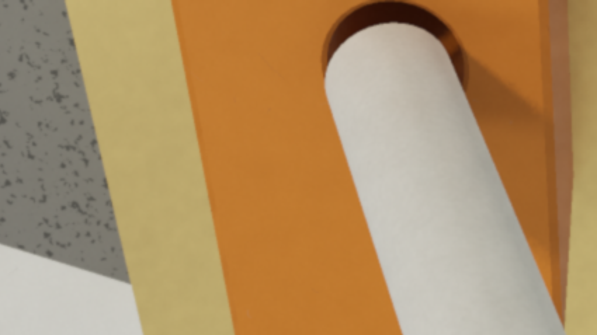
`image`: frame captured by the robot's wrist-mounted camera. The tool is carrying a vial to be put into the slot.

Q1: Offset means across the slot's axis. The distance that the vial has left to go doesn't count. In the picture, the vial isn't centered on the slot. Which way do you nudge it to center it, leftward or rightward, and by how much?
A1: Rightward, 0.7 mm
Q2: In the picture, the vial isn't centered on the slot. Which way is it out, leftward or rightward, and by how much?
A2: Leftward, 0.7 mm
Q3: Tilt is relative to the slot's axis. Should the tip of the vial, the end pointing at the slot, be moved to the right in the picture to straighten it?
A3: Yes
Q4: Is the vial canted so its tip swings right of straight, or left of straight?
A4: Left
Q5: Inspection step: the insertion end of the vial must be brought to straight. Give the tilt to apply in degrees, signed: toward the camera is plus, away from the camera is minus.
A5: -2°
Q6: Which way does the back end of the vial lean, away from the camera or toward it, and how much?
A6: Away from the camera, 2 degrees.
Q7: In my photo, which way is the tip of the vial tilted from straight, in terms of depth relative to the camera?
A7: Toward the camera
